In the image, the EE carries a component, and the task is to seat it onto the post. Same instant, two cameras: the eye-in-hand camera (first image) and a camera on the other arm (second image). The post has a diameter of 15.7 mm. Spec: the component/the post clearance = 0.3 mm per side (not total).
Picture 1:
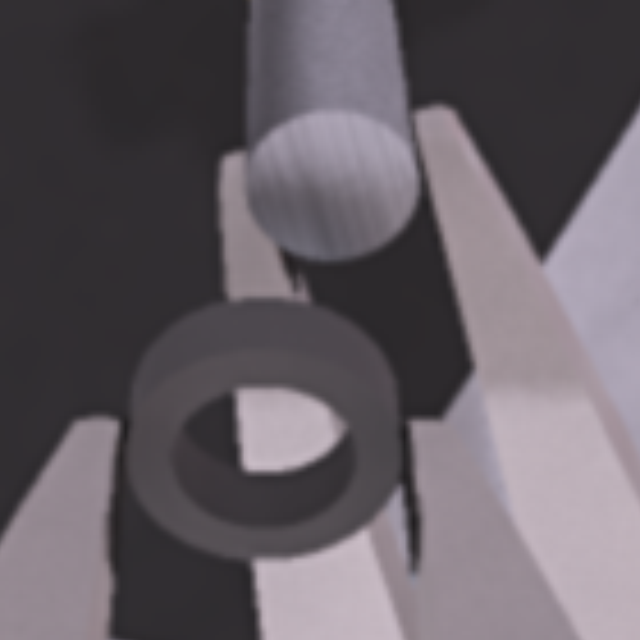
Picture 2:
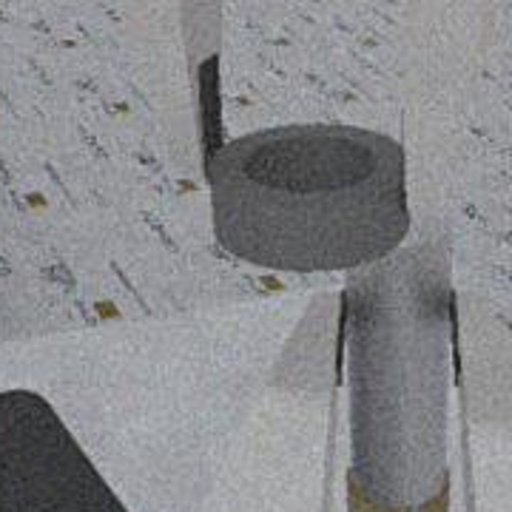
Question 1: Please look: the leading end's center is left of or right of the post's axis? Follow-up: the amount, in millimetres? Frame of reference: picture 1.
6.5 mm left

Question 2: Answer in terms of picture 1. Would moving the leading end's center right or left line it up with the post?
right

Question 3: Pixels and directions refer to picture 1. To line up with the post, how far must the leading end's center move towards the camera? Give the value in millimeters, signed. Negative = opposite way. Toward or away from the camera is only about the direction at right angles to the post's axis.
18.1

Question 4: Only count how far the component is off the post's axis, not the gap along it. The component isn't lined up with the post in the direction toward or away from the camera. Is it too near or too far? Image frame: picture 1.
Too far
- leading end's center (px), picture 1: (264, 404)
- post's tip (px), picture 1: (331, 187)
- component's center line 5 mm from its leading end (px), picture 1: (264, 438)
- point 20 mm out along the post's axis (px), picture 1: (338, 316)
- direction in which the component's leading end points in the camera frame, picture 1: [-0.03, -0.45, 0.89]
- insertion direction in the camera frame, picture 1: [-0.02, -0.46, 0.89]
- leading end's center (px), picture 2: (311, 222)
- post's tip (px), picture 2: (398, 219)
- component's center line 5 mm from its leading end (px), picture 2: (310, 186)
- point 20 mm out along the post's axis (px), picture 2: (398, 86)
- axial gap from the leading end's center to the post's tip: 8.3 mm
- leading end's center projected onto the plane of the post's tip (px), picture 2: (314, 279)
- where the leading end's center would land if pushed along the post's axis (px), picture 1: (264, 350)
